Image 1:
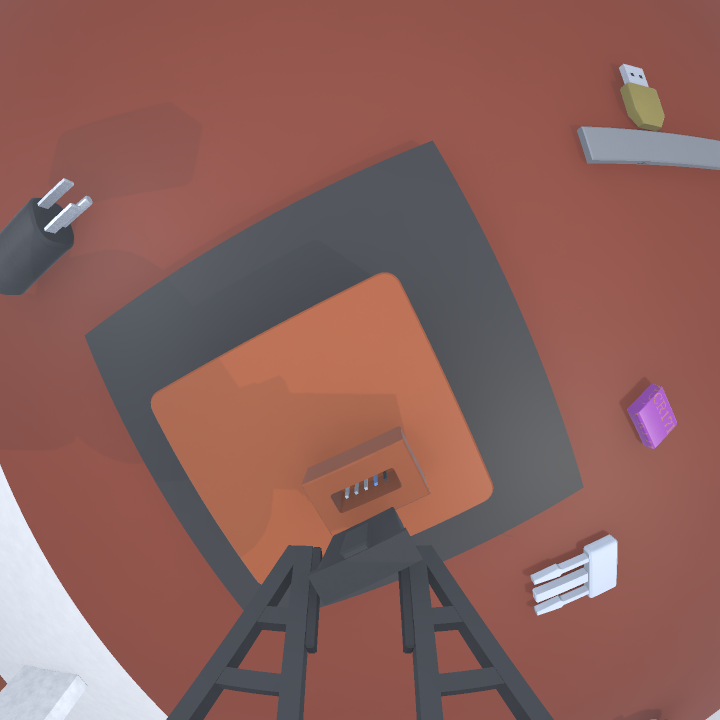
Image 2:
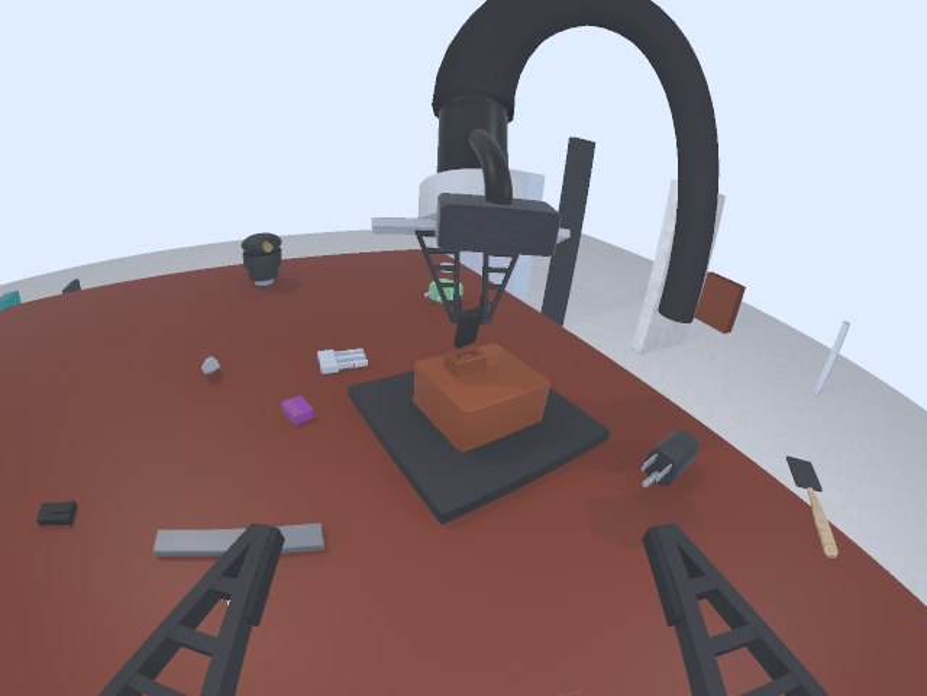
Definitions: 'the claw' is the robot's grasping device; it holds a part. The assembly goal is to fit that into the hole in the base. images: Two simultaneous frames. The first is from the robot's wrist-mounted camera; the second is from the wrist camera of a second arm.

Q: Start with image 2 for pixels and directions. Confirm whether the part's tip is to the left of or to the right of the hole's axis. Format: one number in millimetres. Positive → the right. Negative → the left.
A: -1.9
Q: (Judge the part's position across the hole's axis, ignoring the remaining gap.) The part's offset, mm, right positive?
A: -1.9 mm
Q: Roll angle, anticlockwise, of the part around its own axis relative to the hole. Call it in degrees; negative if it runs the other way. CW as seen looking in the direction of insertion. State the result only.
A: 1.3
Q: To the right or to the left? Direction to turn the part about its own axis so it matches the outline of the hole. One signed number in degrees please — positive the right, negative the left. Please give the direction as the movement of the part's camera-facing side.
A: -1.3
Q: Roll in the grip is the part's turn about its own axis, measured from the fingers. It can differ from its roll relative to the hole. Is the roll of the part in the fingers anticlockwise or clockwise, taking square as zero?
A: anticlockwise
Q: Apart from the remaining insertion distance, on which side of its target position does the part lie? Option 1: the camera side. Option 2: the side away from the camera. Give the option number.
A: 2
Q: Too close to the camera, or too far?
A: Too far.
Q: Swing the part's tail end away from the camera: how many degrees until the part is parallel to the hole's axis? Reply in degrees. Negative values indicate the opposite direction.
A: 18.5
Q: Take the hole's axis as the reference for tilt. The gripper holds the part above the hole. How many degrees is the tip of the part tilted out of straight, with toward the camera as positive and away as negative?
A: -18.5°
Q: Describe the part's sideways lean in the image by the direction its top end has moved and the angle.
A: Right, 4.6°
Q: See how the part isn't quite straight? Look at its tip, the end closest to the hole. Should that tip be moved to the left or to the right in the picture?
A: Right
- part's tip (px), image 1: [367, 530]
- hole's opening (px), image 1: [366, 491]
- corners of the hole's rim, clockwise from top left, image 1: [329, 495], [392, 467], [403, 486], [340, 513]
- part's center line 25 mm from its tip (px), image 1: [365, 561]
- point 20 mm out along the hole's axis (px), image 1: [366, 537]
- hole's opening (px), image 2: [466, 354]
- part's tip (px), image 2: [464, 343]
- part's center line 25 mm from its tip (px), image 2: [470, 317]
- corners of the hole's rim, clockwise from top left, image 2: [454, 354], [473, 350], [477, 353], [458, 358]
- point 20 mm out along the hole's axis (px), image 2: [469, 327]
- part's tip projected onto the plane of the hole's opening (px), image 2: [463, 348]
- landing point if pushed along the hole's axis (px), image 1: [367, 522]
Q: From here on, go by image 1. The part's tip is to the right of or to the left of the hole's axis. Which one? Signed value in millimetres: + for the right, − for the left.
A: 0.3
